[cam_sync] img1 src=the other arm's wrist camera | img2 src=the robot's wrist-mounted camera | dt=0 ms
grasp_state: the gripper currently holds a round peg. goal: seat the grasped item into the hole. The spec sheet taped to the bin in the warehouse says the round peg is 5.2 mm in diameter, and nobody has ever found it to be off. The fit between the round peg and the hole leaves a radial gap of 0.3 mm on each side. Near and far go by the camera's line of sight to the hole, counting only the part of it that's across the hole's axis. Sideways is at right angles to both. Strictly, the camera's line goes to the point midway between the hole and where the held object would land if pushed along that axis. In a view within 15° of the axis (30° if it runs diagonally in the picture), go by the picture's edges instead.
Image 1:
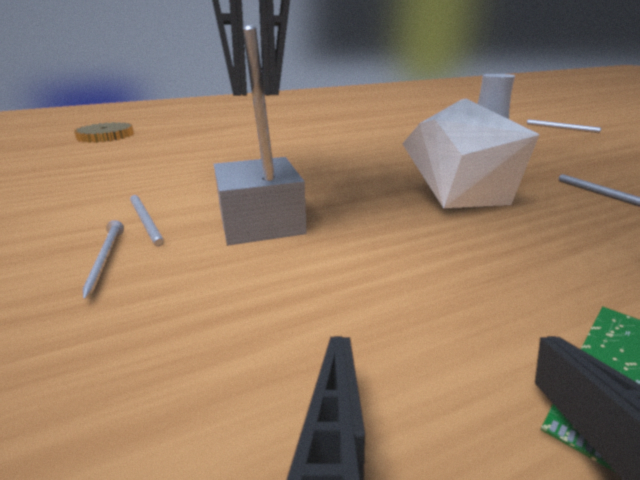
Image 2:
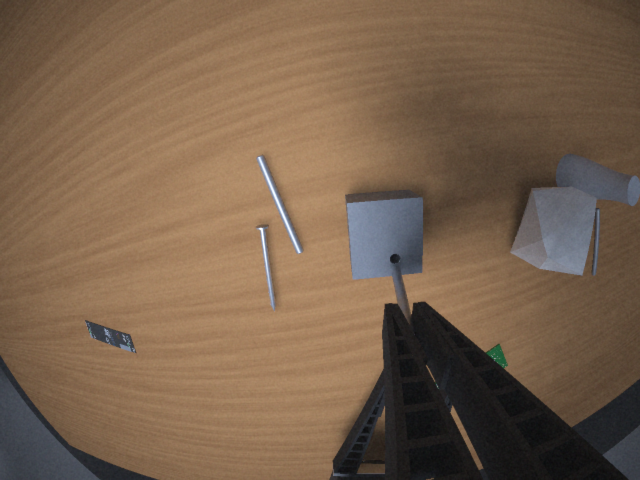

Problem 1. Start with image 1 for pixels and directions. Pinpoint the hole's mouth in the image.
[267, 178]
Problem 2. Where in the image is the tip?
[269, 179]
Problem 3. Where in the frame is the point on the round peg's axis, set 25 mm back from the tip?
[262, 128]
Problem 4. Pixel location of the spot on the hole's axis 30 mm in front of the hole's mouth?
[263, 114]
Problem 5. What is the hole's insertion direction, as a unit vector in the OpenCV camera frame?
[0.01, 0.89, 0.46]
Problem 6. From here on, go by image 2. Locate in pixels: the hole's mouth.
[395, 258]
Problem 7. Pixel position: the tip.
[395, 269]
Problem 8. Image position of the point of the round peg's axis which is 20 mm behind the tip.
[400, 291]
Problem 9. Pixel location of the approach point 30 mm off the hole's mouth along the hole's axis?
[408, 284]
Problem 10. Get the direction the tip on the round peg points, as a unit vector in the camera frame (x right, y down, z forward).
[0.10, -0.44, 0.89]
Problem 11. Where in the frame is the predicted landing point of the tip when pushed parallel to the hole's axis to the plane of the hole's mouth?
[395, 268]
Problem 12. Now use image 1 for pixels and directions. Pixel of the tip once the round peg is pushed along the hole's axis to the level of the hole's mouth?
[269, 181]
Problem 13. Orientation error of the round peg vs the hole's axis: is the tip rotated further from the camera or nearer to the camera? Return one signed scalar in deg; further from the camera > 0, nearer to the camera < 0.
+9
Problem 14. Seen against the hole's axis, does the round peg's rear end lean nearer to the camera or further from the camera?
Nearer
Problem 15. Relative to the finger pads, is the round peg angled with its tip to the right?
Yes
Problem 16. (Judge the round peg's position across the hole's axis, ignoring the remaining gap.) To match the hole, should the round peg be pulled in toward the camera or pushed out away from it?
Pushed out
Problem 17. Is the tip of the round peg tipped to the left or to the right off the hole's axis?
Right
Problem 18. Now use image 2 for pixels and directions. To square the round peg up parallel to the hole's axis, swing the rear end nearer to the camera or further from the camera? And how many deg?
6° nearer
